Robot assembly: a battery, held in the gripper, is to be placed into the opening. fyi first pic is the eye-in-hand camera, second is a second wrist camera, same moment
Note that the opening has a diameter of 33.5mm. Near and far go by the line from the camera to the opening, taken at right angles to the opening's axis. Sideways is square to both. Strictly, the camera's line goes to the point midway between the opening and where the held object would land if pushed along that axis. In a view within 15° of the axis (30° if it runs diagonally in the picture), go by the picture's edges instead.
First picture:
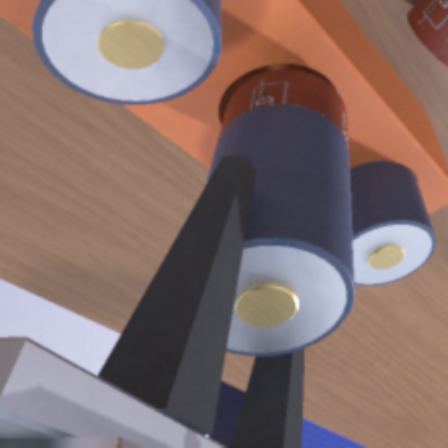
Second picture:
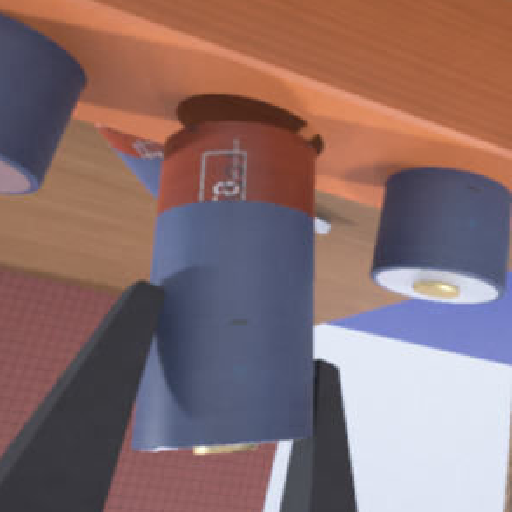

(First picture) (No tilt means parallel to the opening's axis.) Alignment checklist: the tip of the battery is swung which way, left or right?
right
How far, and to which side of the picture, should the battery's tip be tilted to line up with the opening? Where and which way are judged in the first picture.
7° to the left
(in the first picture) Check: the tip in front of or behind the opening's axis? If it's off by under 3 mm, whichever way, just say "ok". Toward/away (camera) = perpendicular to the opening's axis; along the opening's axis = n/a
ok
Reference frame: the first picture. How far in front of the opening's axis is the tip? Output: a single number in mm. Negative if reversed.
+0.2
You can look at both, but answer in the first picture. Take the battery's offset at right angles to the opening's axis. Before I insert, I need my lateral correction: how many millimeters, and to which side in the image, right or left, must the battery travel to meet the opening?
1.6 mm, left
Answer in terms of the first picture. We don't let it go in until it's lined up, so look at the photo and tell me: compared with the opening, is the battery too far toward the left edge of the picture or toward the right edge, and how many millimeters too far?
Toward the right edge, 1.6 mm
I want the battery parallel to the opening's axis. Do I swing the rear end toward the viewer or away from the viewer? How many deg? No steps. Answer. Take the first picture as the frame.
9° away
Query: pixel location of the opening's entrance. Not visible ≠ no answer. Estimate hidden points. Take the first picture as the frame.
(280, 109)
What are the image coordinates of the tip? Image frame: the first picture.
(287, 119)
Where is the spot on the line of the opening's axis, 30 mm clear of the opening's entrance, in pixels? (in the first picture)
(290, 190)
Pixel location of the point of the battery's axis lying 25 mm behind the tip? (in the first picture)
(281, 178)
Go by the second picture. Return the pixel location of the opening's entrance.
(251, 132)
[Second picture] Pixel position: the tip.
(242, 151)
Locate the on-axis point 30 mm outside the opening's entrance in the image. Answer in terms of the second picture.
(215, 257)
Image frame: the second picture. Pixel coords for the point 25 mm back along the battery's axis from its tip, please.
(236, 259)
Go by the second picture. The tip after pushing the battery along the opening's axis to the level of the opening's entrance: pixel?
(247, 133)
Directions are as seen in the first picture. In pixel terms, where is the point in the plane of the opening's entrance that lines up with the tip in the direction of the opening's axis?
(286, 108)
